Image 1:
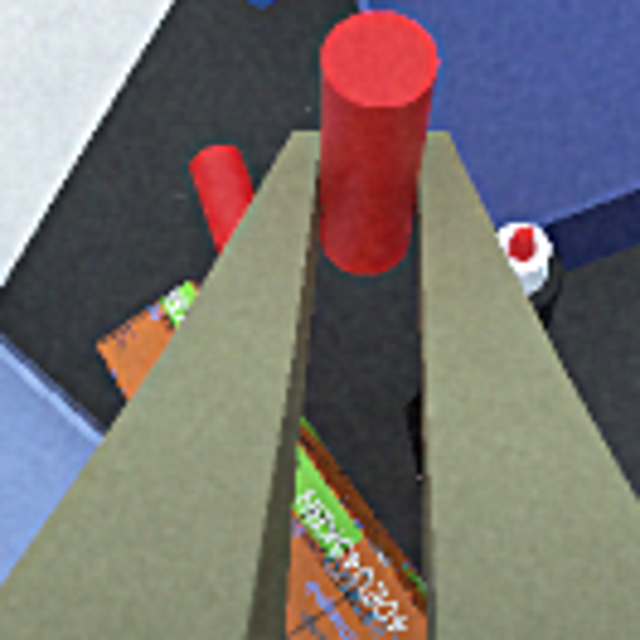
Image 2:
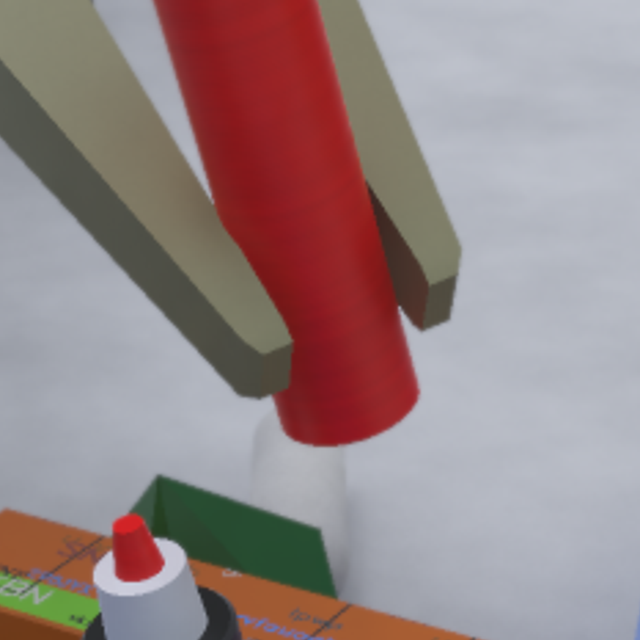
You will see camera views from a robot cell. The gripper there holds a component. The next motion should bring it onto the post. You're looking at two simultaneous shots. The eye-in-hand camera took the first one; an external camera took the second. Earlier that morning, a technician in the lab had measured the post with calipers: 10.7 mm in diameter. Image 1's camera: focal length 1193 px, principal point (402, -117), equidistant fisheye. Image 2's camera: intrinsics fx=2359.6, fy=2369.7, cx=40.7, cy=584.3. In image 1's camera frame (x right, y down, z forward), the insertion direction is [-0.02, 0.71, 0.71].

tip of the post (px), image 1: (524, 232)
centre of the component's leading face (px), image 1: (365, 234)
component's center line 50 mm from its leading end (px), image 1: (379, 69)
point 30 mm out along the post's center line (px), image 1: (545, 134)
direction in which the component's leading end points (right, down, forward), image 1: [-0.06, 0.67, 0.74]
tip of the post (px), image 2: (127, 523)
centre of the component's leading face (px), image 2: (350, 408)
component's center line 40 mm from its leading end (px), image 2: (249, 49)
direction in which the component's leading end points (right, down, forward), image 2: [0.31, 0.80, 0.52]
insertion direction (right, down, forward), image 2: [0.25, 0.79, 0.56]
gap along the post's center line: 1 mm
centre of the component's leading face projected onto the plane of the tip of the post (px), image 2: (352, 418)
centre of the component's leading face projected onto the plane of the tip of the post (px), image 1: (365, 238)
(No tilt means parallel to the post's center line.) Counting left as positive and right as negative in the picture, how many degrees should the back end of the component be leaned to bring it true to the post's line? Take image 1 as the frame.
2.9°
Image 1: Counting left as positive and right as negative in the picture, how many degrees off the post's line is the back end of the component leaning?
-2.9°
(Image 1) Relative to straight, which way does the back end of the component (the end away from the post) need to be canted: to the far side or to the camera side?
Far side
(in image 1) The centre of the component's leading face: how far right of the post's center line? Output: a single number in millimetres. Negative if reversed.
-26
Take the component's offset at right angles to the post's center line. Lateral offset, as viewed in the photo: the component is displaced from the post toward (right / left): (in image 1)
Left
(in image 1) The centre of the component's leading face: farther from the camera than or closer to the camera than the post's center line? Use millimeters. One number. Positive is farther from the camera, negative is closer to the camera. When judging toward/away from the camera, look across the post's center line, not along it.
-4
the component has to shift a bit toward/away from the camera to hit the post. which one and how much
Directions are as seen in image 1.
away, 4 mm
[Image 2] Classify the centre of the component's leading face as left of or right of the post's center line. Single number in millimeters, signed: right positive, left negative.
25
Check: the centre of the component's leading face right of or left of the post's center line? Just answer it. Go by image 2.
right
